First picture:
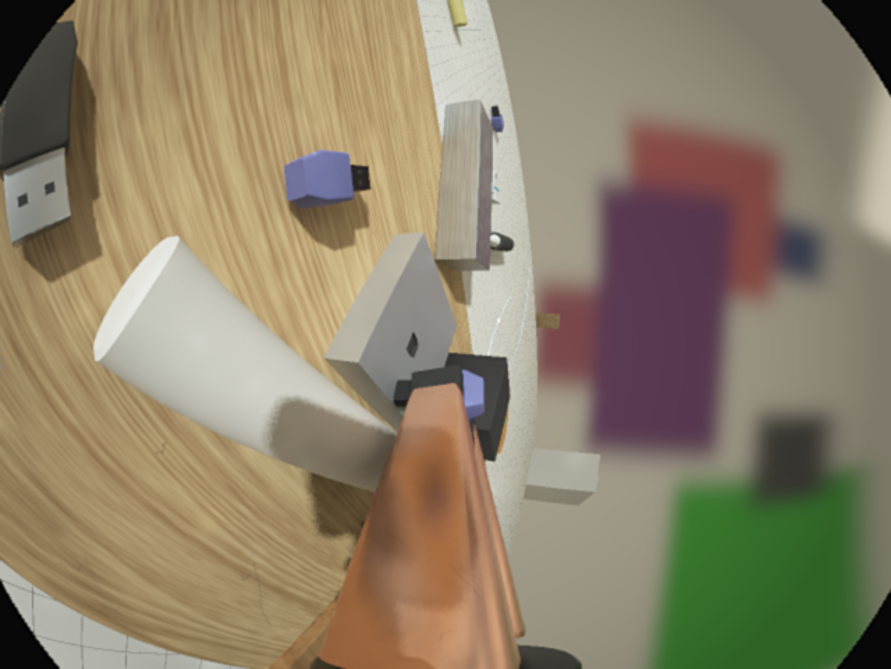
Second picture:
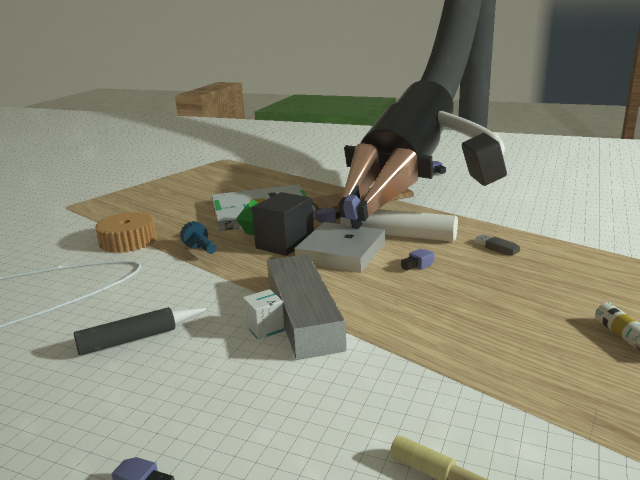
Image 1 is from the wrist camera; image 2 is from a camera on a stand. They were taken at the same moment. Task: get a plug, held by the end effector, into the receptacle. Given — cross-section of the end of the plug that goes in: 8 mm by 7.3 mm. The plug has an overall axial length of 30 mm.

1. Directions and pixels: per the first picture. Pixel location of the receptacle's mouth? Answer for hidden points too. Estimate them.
(413, 346)
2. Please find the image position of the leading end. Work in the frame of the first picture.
(397, 395)
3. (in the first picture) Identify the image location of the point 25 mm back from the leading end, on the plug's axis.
(469, 395)
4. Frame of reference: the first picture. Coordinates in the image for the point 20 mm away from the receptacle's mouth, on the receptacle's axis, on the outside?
(463, 350)
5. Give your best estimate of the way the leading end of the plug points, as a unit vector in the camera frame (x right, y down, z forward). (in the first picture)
[-0.99, 0.02, 0.14]
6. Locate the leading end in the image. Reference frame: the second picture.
(357, 226)
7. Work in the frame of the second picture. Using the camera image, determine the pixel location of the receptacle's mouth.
(348, 236)
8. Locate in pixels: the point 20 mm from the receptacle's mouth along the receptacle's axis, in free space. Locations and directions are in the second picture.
(348, 215)
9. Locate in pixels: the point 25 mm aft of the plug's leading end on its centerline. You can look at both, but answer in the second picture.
(351, 202)
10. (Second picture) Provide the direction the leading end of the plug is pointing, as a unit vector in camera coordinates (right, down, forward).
[0.23, 0.83, 0.51]
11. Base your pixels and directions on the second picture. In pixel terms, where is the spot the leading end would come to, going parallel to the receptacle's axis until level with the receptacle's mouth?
(357, 227)
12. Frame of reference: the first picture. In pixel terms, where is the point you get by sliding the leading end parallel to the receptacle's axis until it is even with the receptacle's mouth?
(394, 394)
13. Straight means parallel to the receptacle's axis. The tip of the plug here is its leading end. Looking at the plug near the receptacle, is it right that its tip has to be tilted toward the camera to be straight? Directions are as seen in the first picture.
No
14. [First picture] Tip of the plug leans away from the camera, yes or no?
No
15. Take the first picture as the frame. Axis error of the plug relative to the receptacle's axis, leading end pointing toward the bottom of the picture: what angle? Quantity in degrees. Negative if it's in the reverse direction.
6
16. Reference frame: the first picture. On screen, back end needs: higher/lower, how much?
Lower, 6°
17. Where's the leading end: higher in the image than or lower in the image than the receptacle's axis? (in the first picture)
lower
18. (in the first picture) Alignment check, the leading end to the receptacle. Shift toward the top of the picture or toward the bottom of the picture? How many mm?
up, 18.4 mm
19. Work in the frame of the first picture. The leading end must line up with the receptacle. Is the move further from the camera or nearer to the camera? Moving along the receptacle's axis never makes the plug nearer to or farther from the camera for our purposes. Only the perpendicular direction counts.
further
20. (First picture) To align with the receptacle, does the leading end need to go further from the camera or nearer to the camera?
further
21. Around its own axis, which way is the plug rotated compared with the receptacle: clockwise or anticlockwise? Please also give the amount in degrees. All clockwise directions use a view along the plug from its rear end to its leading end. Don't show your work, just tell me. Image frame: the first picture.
clockwise, 4°
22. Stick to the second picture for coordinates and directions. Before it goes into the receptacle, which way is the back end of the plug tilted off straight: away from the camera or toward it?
The back end is tilted 8° toward the camera.
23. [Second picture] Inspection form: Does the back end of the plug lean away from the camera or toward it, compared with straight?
The back end leans 8° toward the camera.
